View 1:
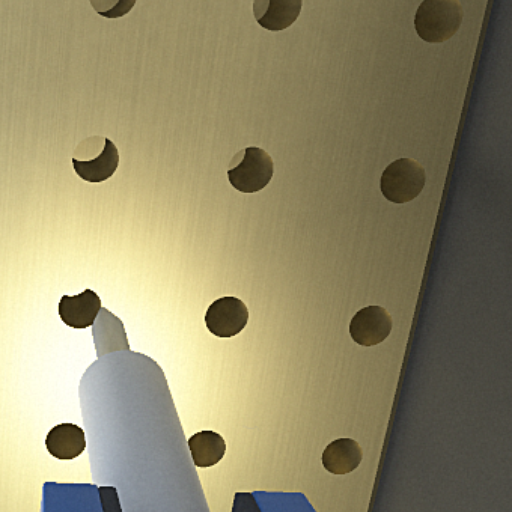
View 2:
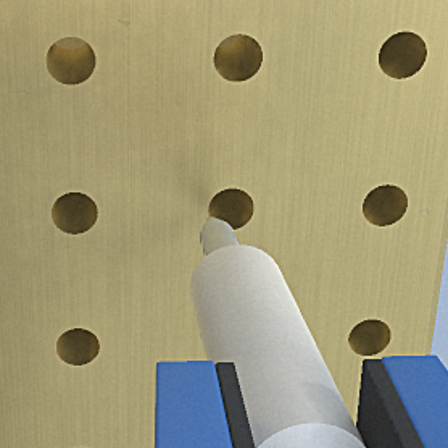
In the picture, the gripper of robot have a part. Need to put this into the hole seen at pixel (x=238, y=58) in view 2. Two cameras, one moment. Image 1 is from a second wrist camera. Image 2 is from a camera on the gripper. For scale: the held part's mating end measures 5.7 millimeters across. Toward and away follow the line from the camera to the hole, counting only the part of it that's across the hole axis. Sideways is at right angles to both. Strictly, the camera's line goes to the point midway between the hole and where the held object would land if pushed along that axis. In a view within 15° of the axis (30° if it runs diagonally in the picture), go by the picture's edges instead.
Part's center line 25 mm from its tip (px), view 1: (119, 375)
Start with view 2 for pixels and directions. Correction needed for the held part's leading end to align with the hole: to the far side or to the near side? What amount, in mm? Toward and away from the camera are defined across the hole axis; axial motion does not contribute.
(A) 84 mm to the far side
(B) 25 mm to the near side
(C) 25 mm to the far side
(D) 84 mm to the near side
B
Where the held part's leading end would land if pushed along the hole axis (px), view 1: (101, 305)
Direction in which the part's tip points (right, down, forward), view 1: [-0.02, -0.46, 0.89]
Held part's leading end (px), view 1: (102, 308)
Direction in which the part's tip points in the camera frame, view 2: [-0.06, -0.34, 0.94]
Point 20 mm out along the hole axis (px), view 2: (258, 100)
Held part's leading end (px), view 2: (209, 218)
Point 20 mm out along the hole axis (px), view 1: (75, 493)
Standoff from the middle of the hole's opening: 2 mm
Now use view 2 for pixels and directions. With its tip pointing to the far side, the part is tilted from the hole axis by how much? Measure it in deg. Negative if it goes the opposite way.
+6
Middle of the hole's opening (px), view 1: (66, 441)
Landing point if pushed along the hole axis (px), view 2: (208, 214)
